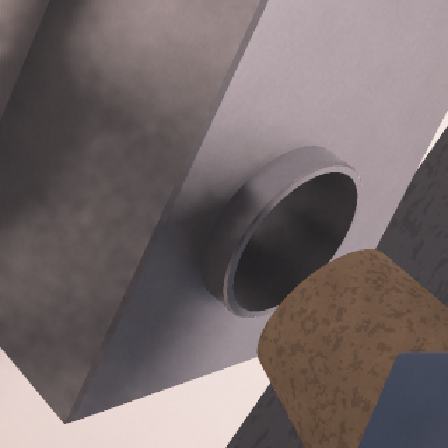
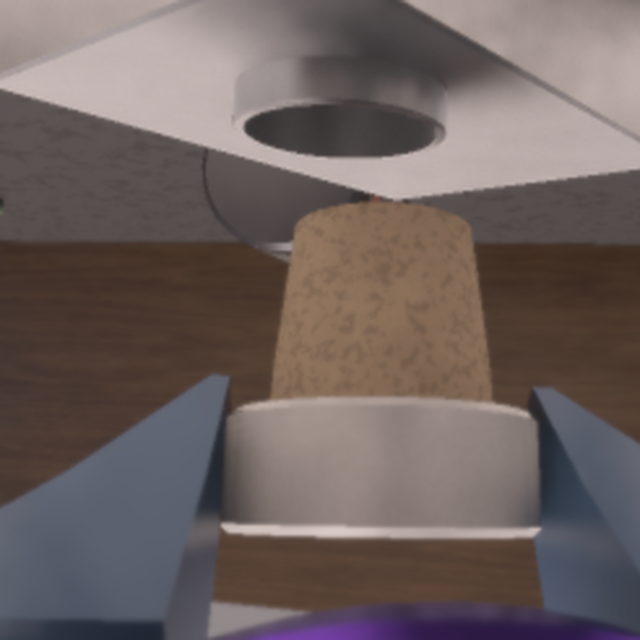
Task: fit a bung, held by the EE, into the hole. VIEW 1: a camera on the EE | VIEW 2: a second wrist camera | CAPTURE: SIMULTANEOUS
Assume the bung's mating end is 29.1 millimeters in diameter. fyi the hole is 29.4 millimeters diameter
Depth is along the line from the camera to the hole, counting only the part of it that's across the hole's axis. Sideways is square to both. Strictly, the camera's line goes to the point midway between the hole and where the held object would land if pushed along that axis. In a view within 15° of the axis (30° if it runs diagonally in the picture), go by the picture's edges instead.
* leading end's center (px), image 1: [327, 310]
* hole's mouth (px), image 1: [300, 242]
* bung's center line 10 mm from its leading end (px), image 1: [365, 356]
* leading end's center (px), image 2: [382, 233]
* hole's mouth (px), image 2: [339, 134]
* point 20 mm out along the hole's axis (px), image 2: [333, 264]
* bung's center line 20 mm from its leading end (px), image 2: [381, 374]
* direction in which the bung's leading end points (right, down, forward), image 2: [0.01, -0.96, 0.30]
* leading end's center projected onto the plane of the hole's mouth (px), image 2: [386, 122]
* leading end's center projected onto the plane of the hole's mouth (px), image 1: [259, 253]
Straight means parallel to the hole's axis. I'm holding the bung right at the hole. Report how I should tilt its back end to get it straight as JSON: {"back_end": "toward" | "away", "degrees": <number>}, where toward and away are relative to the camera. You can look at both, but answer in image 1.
{"back_end": "away", "degrees": 3}
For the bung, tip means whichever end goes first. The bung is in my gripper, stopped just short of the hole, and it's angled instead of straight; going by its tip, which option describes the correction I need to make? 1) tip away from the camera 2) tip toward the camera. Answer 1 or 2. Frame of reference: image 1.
2
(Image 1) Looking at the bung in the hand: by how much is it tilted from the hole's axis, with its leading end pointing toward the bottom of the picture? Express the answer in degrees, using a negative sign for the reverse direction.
-9
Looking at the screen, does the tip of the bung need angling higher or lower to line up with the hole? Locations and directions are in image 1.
Lower
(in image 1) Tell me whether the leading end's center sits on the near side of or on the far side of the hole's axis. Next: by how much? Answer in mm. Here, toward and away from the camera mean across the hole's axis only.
8.5 mm to the near side
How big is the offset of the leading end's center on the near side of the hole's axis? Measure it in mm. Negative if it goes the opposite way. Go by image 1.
8.5
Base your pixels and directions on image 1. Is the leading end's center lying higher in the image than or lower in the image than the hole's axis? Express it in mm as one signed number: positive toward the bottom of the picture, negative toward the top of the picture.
5.7
